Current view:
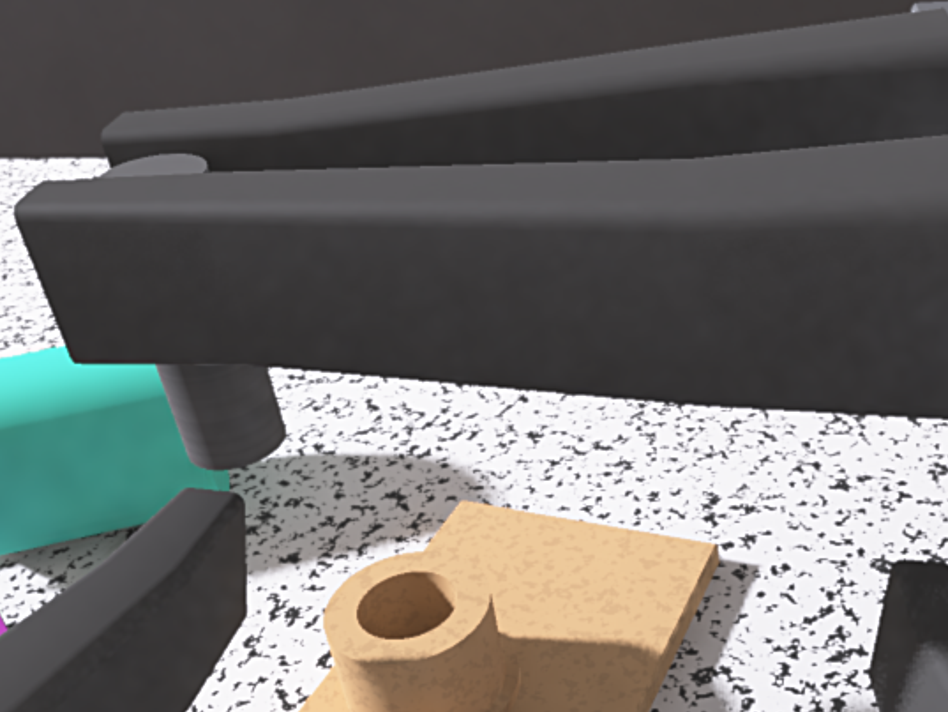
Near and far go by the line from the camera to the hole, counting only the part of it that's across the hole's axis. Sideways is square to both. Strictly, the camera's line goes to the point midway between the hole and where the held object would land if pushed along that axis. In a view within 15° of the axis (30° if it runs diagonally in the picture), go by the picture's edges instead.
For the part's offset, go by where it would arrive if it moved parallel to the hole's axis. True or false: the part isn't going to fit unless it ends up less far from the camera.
True
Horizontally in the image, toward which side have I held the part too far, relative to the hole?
The left.
